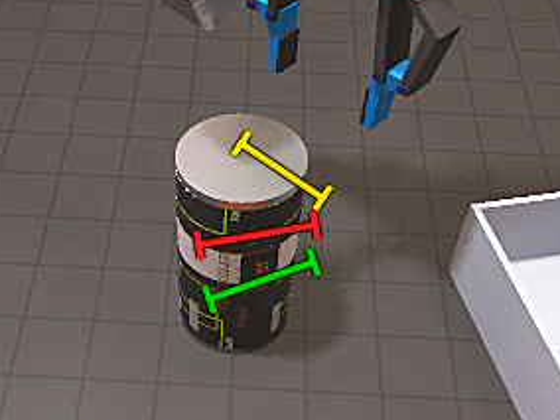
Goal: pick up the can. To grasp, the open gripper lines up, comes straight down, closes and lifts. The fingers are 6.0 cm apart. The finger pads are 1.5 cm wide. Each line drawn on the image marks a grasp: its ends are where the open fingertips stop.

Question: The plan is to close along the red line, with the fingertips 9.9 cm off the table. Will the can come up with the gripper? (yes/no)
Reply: no
